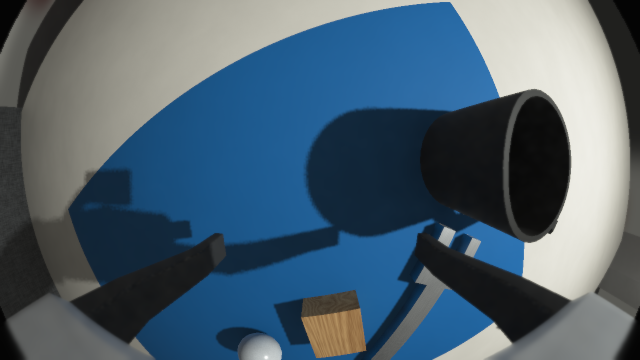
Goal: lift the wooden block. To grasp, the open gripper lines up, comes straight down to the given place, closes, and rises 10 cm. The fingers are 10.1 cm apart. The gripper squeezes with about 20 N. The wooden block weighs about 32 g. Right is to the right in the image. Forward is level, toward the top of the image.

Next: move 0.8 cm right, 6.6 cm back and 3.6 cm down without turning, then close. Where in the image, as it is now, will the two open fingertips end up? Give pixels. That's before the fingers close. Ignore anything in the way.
[266, 301] and [394, 299]

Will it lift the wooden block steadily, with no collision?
Yes
